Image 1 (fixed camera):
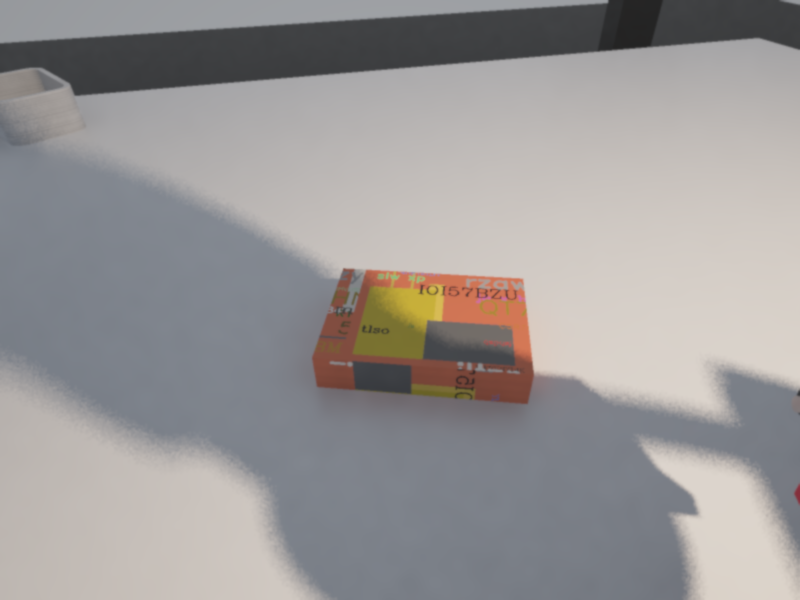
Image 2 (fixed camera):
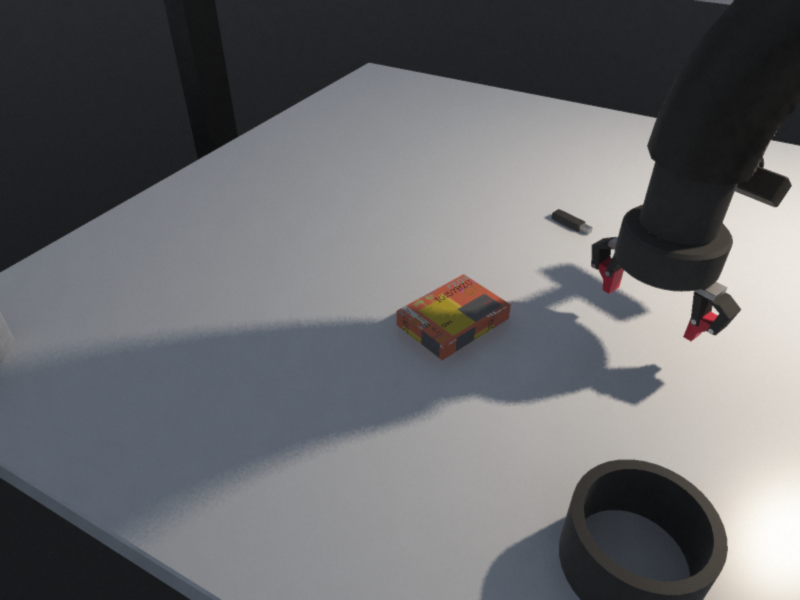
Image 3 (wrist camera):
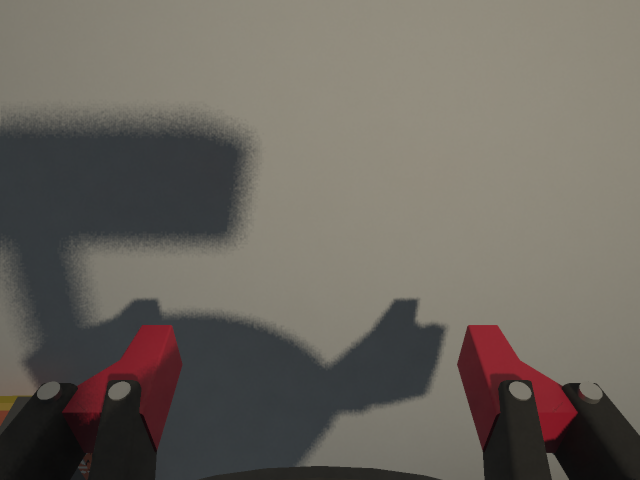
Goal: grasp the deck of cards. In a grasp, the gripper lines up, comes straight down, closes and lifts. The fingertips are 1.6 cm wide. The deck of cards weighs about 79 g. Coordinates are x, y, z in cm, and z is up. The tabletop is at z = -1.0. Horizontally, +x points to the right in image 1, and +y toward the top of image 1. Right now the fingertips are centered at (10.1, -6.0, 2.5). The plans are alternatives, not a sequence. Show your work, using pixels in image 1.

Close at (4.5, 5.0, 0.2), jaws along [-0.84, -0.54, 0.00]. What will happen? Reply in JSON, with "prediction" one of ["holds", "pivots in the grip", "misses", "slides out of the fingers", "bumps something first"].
Open fingertips: (459, 417) and (597, 340)
Their height above the table: 1.2 cm
Way in: clear.
The fingers overlap it by 0.5 cm from their tips.
They meet a corner or a slope.
That's too steep for friction to hold.
Answer: {"prediction": "slides out of the fingers"}

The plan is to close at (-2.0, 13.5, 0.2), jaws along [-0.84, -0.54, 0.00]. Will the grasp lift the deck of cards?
Open fingertips: (314, 282) and (436, 237)
Their height above the table: 1.2 cm
Way in: clear.
The fingers overlap it by 0.5 cm from their tips.
They only catch its edge, so the first finger pushes it aside.
Answer: No
